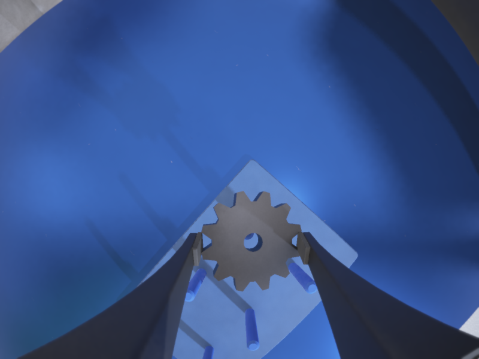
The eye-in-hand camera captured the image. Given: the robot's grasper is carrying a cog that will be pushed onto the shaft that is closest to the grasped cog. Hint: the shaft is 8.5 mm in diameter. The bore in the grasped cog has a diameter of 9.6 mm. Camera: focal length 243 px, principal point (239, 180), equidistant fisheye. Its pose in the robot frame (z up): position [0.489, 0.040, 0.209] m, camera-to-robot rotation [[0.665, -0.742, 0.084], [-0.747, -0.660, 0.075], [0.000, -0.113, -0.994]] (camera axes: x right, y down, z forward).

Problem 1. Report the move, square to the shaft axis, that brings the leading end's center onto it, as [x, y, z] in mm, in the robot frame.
[1.1, 2.4, 0.0]

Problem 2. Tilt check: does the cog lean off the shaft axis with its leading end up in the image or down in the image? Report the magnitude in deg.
down, 0.3 degrees

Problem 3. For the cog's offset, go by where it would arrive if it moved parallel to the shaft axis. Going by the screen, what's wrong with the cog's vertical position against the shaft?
It's low

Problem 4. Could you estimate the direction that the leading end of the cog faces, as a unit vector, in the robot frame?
[-0.10, 0.10, -0.99]

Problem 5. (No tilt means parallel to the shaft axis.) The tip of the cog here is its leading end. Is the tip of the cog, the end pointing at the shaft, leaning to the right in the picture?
No

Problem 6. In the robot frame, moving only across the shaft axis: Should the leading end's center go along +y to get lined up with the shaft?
yes

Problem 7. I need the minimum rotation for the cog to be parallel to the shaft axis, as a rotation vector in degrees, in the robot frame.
[-6, -6, 0]
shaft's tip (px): (246, 233)
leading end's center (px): (249, 239)
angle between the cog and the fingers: 22.1 degrees
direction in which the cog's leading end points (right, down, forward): [-0.14, 0.12, 0.98]

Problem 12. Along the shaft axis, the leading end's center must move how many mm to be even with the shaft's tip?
Unclear when looking along the axis: roughly 0 to 15 mm. A look from the side would settle it.
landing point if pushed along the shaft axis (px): (248, 237)
